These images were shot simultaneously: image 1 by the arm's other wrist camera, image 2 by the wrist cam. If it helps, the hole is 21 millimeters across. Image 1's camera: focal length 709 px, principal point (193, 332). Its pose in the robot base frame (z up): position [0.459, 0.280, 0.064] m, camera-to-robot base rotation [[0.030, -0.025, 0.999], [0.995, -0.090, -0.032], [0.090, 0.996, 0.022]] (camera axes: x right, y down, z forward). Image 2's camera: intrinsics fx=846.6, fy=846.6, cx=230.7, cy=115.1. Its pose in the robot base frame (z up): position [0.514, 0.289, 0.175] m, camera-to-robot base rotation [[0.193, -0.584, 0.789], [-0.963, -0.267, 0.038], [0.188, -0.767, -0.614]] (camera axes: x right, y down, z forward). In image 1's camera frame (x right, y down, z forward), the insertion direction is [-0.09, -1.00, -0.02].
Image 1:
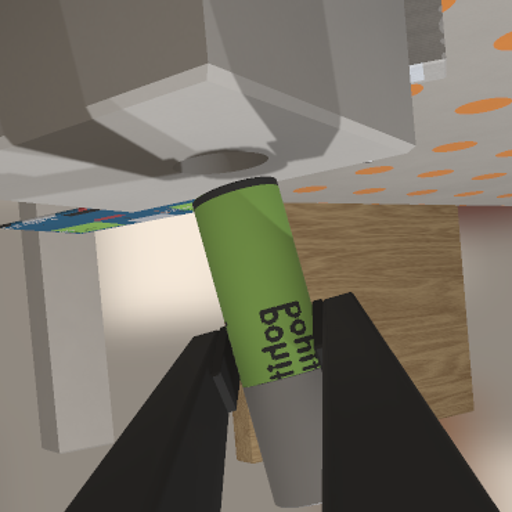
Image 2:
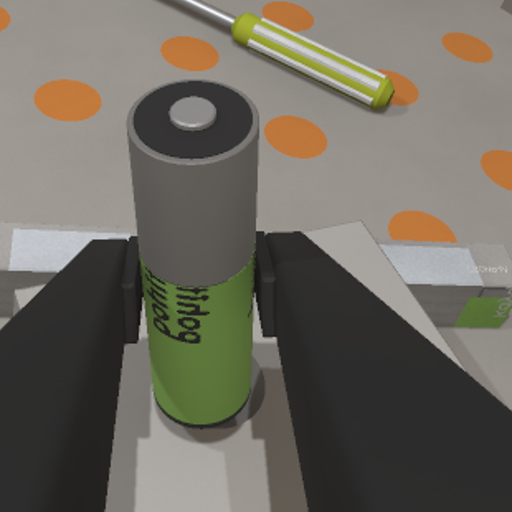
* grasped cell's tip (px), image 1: (233, 191)
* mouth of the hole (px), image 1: (220, 163)
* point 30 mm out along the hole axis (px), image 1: (232, 300)
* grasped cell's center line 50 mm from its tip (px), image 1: (298, 423)
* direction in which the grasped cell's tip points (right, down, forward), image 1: [-0.26, -0.96, 0.04]
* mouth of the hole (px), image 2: (213, 380)
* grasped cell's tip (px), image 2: (202, 384)
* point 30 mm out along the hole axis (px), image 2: (243, 282)
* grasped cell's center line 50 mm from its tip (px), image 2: (195, 194)
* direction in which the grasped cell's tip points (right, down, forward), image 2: [0.00, 0.77, 0.64]
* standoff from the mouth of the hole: 7.4 mm
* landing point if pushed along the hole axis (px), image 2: (195, 406)
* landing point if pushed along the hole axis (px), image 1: (230, 155)

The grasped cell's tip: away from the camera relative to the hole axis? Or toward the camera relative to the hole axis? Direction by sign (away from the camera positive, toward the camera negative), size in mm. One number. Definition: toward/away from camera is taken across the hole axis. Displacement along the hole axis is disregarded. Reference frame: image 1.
-6.8

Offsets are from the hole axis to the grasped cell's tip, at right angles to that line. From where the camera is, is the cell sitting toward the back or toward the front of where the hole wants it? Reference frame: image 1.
front

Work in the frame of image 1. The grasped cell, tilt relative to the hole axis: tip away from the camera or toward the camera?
away

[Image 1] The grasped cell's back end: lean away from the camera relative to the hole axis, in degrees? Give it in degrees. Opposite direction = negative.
-2.8

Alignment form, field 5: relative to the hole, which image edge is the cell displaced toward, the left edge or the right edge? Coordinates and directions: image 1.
Right edge

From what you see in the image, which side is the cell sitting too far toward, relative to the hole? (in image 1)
The right

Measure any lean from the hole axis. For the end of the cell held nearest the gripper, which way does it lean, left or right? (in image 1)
right

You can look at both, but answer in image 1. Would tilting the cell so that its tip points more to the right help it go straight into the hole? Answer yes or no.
yes
